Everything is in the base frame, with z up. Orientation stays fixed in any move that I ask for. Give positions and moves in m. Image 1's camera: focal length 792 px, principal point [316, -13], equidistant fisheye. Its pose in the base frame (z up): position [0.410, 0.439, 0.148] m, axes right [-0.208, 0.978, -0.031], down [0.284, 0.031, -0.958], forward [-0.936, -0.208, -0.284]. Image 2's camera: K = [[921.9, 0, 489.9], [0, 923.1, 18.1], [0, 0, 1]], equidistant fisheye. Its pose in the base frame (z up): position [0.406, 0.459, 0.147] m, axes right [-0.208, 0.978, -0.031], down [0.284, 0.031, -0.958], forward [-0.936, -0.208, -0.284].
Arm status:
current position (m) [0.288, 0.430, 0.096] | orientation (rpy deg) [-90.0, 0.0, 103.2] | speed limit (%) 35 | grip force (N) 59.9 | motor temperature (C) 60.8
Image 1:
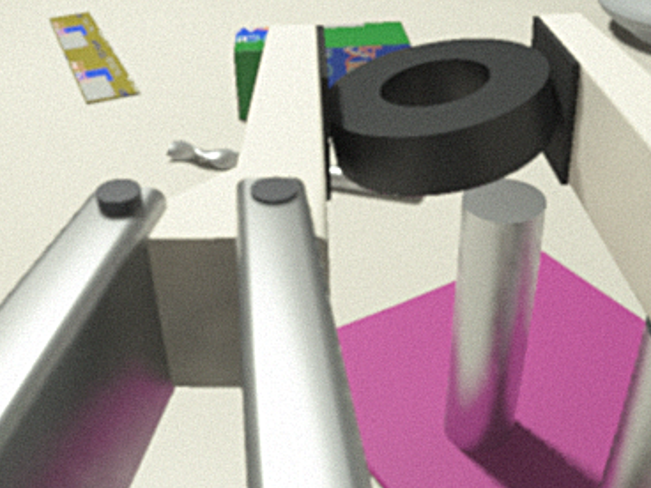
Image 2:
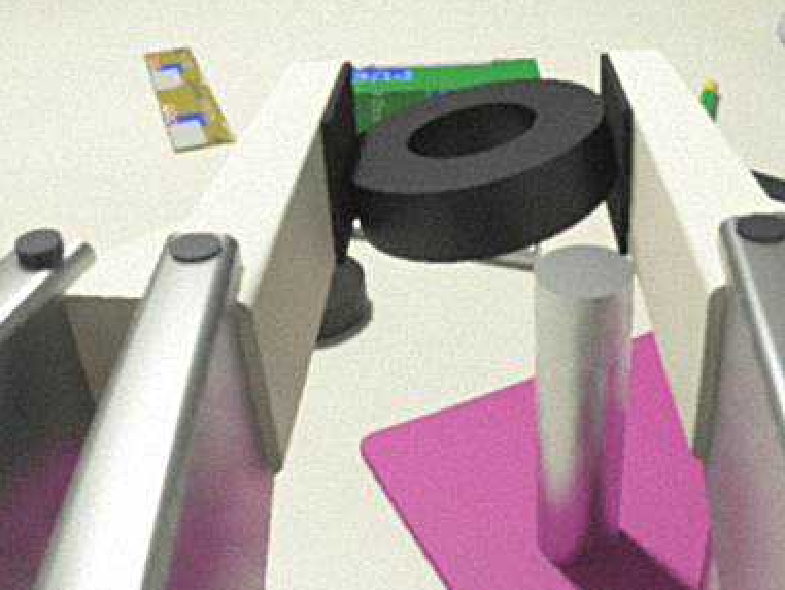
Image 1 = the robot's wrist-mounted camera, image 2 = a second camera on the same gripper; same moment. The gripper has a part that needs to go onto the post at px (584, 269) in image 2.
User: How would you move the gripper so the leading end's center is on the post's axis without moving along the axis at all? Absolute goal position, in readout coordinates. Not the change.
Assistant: [0.269, 0.441, 0.096]

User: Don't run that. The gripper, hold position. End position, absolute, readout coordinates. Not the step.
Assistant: [0.288, 0.430, 0.096]
